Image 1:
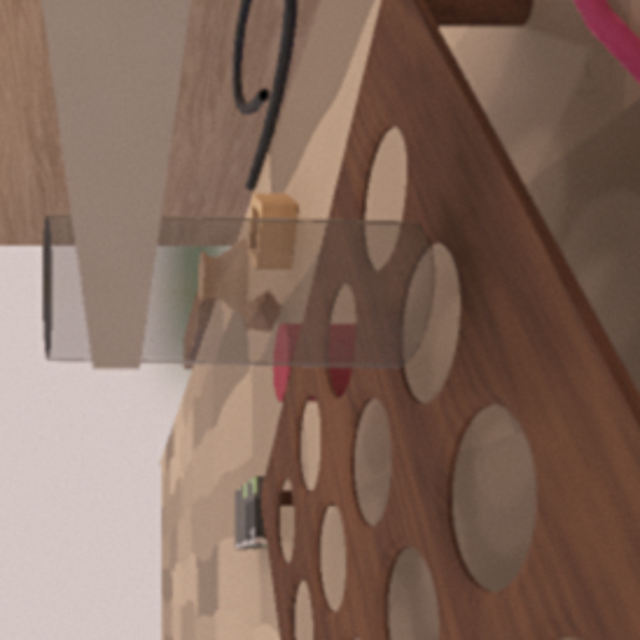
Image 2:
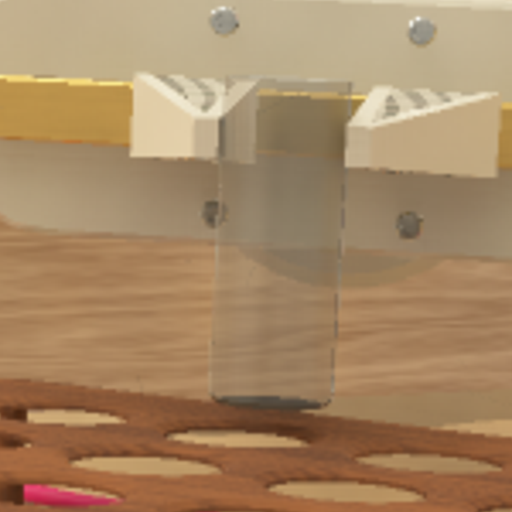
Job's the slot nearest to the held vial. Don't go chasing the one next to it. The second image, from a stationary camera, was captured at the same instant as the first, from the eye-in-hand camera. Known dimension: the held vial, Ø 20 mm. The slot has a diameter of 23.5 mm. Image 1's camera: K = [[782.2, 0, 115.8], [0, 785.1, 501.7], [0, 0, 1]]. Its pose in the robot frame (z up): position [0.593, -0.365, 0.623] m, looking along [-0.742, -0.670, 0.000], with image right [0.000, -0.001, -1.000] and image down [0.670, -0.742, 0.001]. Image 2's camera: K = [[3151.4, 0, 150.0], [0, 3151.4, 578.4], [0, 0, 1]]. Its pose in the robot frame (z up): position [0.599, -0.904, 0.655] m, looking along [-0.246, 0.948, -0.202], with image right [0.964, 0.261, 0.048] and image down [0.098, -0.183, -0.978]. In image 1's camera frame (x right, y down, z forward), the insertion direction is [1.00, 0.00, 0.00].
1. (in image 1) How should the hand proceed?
Shift the held vial 4.1 mm toward the bottom of the picture and 6.1 mm to the far side. Then guide it straight in.
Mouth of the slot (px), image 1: (420, 325)
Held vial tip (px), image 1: (408, 296)
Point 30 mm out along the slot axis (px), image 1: (221, 325)
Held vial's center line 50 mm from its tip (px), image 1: (56, 289)
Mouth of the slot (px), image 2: (238, 433)
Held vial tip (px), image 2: (270, 402)
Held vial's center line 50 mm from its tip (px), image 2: (288, 86)
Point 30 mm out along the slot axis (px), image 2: (248, 243)
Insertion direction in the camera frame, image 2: [-0.05, 0.98, 0.20]
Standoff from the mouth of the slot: 4.3 mm
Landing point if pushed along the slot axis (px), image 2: (268, 429)
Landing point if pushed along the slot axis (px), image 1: (438, 296)
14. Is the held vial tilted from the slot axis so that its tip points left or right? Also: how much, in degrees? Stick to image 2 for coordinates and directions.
0°
